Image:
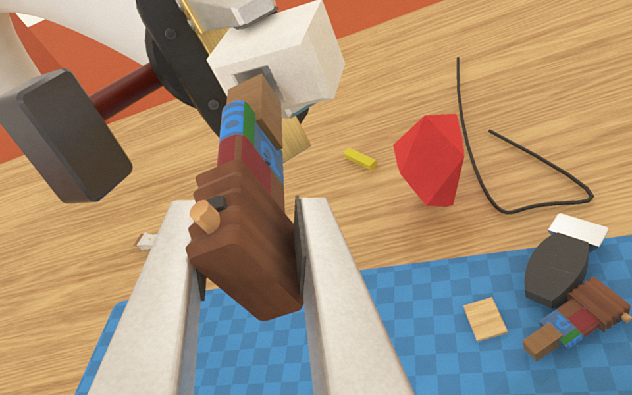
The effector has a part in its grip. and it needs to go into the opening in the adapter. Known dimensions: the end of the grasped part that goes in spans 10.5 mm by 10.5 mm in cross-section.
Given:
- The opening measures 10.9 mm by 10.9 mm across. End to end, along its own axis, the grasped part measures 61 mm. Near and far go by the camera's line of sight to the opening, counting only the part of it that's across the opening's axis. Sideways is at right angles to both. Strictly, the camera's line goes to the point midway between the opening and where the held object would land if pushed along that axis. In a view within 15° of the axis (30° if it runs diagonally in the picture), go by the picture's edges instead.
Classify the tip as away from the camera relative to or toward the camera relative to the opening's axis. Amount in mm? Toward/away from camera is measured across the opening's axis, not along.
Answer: 0 mm

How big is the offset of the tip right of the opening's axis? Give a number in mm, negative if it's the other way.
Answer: 0

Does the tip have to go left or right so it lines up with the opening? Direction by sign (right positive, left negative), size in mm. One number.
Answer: 0

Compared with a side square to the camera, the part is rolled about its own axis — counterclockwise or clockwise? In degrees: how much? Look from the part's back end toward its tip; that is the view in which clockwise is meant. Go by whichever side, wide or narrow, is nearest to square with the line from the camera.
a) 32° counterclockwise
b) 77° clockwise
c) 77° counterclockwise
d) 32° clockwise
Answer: a

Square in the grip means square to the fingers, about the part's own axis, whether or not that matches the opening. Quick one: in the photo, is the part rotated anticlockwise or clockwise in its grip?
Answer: It's rotated anticlockwise in its grip.

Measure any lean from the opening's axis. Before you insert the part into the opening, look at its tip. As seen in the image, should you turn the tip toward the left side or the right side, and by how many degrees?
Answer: The right side, 15 degrees

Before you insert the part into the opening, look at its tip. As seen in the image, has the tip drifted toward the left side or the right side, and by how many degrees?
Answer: The left side, 15 degrees

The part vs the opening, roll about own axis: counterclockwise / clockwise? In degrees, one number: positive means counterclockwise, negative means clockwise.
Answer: 4
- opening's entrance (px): (258, 88)
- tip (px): (254, 95)
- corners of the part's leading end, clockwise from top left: (229, 88), (261, 73), (279, 101), (248, 115)
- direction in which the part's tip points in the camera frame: [-0.07, -0.73, 0.68]
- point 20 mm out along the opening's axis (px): (235, 130)
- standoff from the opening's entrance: 3 mm
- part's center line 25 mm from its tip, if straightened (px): (224, 151)
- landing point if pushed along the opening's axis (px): (258, 88)
